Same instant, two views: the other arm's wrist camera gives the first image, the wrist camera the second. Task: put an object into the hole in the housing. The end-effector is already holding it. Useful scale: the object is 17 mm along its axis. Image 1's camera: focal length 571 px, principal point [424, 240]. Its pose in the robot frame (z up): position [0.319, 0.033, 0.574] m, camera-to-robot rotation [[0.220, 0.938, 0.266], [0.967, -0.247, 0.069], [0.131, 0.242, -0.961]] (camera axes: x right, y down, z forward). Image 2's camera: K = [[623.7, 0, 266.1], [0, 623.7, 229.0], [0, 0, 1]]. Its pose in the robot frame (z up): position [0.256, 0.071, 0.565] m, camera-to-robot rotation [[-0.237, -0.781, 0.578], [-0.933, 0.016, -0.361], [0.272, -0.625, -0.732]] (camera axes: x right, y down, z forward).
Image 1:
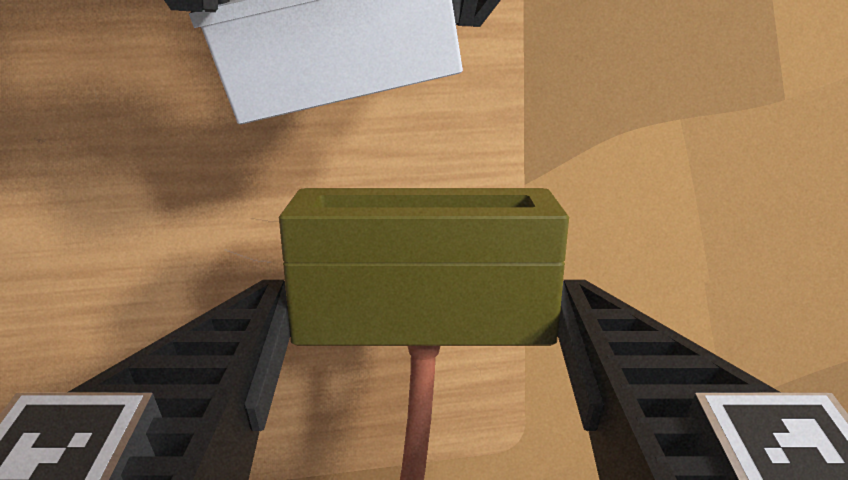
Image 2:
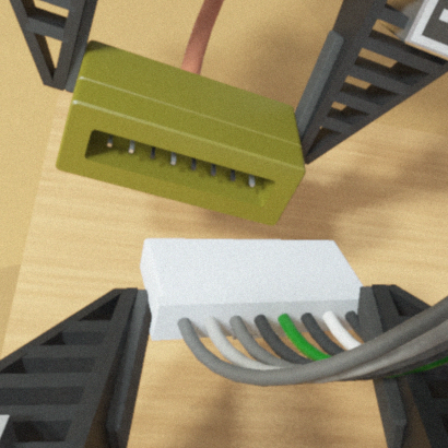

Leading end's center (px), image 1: [350, 93]
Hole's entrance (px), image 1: [424, 201]
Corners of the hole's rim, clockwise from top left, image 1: [319, 194], [528, 194], [536, 207], [311, 207]
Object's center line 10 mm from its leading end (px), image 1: [333, 30]
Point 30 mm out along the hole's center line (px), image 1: [424, 13]
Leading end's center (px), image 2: [241, 253]
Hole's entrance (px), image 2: [183, 170]
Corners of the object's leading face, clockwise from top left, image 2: [144, 237], [334, 239], [324, 267], [139, 268]
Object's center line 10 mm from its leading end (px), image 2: [258, 289]
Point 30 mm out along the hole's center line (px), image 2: [178, 285]
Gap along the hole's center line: 17.9 mm
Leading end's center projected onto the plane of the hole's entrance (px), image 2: [237, 190]
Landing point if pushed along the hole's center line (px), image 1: [355, 198]
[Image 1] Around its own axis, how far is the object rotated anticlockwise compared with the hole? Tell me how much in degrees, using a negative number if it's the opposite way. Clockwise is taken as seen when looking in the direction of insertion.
+7
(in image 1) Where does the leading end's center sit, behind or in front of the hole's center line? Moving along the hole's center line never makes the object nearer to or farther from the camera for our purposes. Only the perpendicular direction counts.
Behind
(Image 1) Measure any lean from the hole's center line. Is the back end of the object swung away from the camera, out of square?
No
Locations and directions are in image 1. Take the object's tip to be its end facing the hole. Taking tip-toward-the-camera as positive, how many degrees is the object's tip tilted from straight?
-10 degrees
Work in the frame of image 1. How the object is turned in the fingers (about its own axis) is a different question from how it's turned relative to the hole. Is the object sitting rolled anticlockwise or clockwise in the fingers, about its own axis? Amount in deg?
15° clockwise
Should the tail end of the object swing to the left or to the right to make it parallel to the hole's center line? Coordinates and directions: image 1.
Right
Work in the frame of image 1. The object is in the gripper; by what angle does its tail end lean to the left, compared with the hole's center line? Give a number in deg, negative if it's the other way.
+12
